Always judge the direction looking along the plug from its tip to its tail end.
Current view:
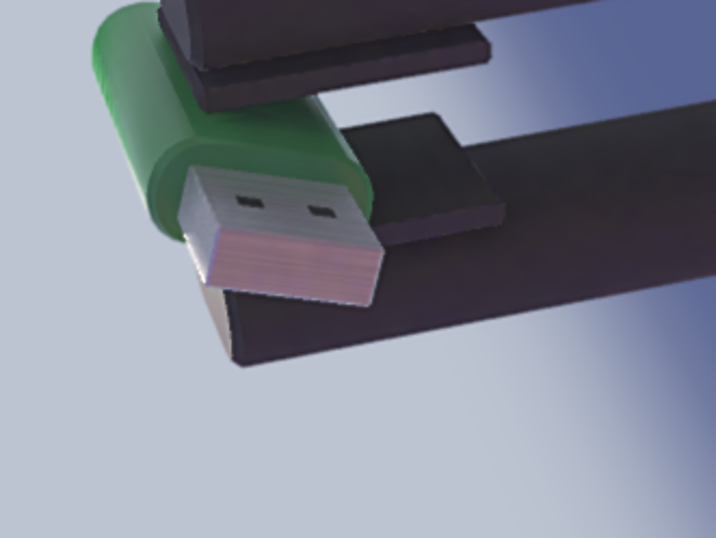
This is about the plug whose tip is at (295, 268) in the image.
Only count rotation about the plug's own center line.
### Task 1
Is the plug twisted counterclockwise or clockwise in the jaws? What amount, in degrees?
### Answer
19.2° clockwise
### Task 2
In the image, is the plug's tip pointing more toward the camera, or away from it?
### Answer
Toward
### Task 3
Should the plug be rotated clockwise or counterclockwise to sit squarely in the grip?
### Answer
Counterclockwise
